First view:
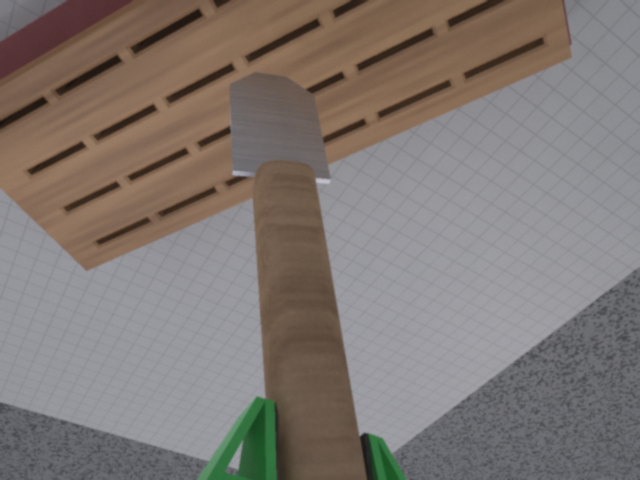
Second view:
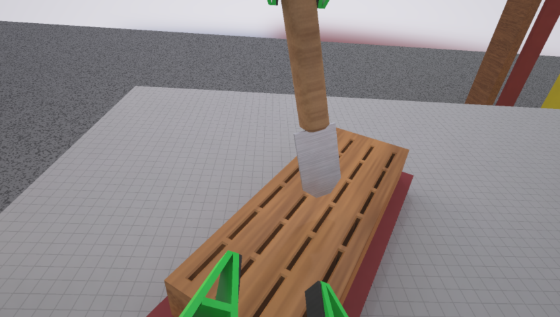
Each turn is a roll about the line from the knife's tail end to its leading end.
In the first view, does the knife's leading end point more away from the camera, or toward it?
away

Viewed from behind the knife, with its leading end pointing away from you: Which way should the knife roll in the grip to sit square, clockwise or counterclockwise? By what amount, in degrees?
17.3° clockwise

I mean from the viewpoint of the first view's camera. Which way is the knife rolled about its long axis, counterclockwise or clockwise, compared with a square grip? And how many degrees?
17.3° counterclockwise
